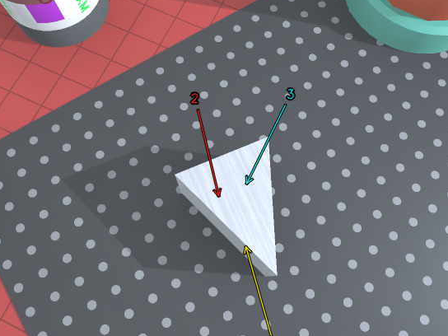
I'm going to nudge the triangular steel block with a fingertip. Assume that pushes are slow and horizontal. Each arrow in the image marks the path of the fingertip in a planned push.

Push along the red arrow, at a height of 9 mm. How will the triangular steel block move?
It slides, and turns counterclockwise by about 20° (seen from above).

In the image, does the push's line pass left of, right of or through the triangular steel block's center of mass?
Left of it

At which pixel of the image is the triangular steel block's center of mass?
(236, 201)
